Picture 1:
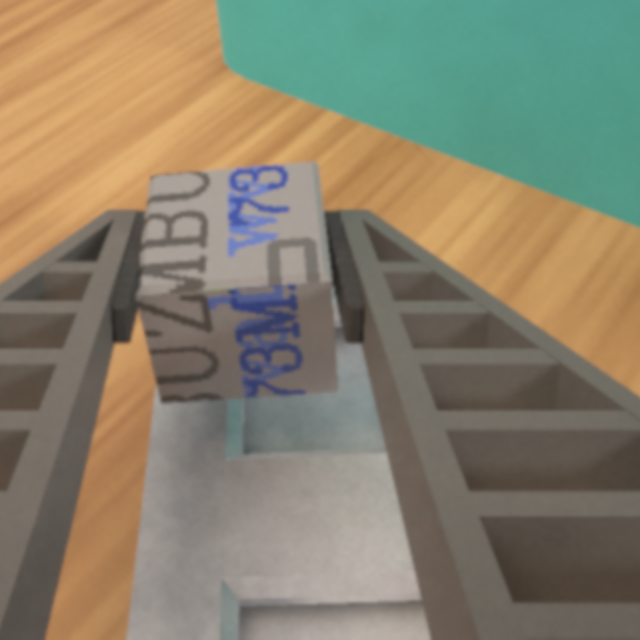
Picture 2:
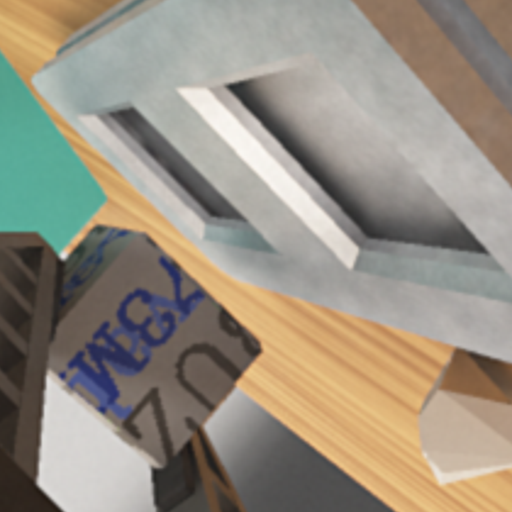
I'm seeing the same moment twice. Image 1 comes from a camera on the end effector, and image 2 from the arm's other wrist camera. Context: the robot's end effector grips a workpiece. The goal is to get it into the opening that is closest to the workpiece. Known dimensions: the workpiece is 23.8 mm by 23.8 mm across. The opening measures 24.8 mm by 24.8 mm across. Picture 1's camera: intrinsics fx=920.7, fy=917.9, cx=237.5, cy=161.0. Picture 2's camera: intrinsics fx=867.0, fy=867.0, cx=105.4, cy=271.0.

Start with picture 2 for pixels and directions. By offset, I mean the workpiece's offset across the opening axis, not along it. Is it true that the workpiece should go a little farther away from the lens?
No
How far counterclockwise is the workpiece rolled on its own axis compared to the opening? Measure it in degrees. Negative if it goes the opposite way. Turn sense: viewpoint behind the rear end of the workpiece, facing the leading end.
1
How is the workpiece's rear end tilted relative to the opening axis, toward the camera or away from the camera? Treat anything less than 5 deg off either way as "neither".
neither
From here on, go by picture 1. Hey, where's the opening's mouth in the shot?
x=323, y=374
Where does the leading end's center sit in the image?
x=249, y=335
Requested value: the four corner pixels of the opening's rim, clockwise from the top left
x=243, y=318, x=397, y=309, x=418, y=439, x=240, y=447
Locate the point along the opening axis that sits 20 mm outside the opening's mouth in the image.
x=316, y=278
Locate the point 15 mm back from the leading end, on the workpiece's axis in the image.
x=238, y=259
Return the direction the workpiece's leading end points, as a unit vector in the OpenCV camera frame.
[0.10, 0.80, 0.59]
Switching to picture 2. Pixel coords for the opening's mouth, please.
x=170, y=180
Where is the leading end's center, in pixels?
x=177, y=279
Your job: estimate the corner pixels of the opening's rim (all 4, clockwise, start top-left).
x=88, y=123, x=135, y=113, x=265, y=244, x=198, y=231
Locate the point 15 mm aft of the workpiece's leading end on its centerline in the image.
x=108, y=357
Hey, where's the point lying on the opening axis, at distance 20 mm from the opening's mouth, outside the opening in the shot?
x=78, y=284
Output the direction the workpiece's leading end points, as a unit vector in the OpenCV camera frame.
[0.66, -0.75, 0.09]
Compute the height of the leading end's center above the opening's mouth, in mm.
9.8
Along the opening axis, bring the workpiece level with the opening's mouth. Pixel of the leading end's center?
x=221, y=228
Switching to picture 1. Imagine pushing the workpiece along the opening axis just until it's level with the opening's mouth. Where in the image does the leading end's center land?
x=255, y=380
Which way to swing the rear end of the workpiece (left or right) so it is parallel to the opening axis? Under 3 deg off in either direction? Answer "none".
none
